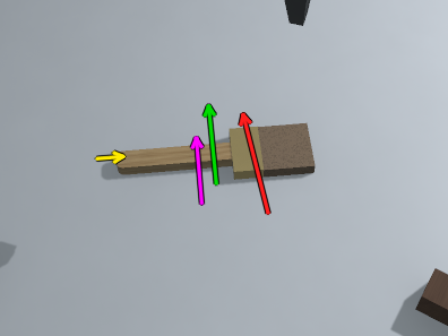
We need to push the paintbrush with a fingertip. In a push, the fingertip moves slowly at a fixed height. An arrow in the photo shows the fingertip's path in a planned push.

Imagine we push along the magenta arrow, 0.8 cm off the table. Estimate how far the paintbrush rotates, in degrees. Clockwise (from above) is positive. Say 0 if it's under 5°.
25
